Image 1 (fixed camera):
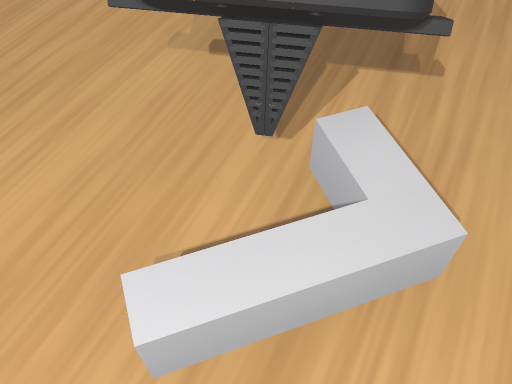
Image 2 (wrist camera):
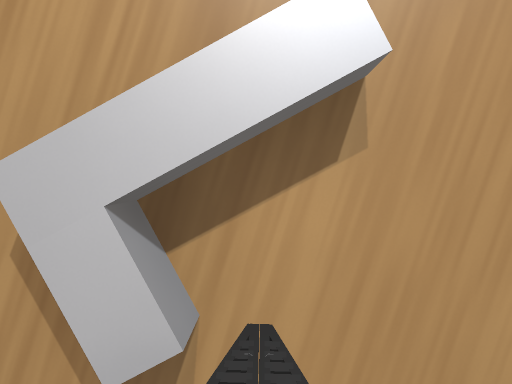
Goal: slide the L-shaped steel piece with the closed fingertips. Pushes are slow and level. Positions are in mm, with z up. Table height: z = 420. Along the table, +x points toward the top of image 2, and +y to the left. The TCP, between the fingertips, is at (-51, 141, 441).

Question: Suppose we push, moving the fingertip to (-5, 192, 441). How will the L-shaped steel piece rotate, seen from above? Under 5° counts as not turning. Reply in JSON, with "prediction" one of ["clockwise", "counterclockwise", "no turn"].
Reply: {"prediction": "clockwise"}

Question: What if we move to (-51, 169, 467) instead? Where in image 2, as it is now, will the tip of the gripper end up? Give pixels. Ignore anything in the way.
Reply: (147, 374)
